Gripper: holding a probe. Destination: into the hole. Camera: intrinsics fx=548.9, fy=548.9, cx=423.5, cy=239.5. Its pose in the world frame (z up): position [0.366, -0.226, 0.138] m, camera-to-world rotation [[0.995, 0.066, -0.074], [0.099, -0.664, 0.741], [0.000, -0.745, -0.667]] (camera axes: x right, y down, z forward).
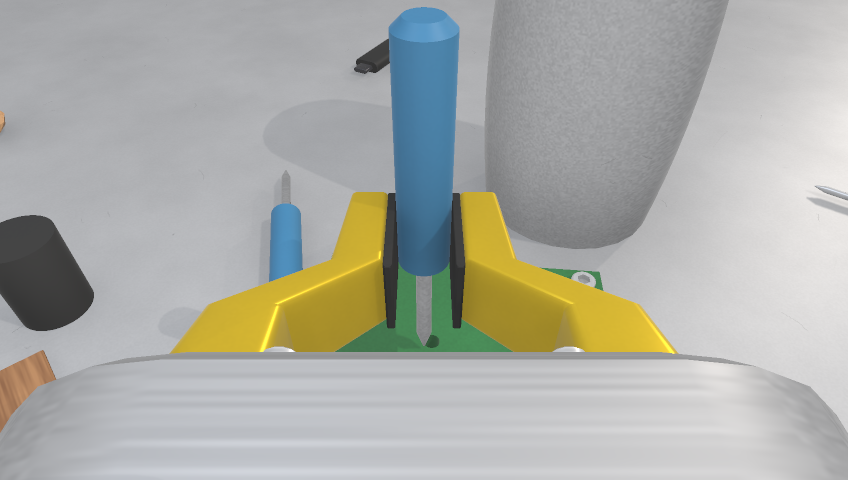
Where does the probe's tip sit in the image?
[423, 345]

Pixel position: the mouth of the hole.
[431, 341]

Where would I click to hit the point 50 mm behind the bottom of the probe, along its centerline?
[423, 183]

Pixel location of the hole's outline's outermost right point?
[439, 341]

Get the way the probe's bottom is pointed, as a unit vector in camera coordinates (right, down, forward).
[0.00, 0.75, 0.66]

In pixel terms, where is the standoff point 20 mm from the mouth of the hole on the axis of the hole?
[432, 287]

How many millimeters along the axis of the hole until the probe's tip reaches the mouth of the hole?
1.4 mm

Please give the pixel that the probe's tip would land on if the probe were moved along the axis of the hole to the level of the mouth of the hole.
[423, 348]

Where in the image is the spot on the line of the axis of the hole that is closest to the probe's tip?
[431, 337]

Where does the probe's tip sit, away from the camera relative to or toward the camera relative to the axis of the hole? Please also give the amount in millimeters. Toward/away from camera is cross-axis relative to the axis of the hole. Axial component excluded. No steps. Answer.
Toward, 2.4 mm

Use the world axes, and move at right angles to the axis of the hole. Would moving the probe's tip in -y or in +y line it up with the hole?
+y

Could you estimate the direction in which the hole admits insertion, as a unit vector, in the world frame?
[0.00, 0.00, -1.00]

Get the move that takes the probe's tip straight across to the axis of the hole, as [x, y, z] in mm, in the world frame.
[1.7, 2.5, 0.0]

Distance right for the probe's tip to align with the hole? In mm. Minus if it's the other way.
2.0

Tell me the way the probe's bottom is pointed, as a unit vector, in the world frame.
[0.00, 0.00, -1.00]
